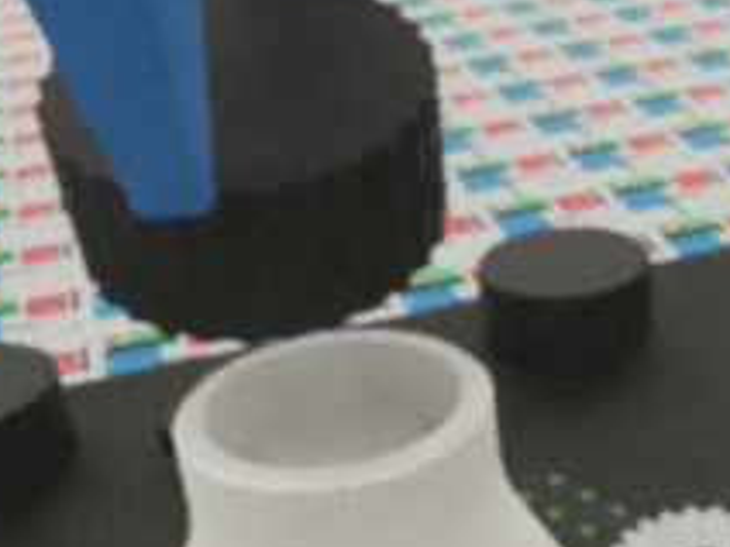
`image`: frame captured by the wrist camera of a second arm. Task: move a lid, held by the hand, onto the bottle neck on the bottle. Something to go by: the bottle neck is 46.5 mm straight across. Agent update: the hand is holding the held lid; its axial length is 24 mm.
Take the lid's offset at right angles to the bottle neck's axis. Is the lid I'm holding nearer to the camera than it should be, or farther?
It's farther than it should be.
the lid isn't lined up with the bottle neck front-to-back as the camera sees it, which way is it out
back, away from the camera
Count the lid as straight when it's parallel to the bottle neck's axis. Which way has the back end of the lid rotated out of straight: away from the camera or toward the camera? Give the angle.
Toward the camera, 15.9°
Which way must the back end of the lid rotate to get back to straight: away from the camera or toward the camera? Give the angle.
Away from the camera, 15.9°
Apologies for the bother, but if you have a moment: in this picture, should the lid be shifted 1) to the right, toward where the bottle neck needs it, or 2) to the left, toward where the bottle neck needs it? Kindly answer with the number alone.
1
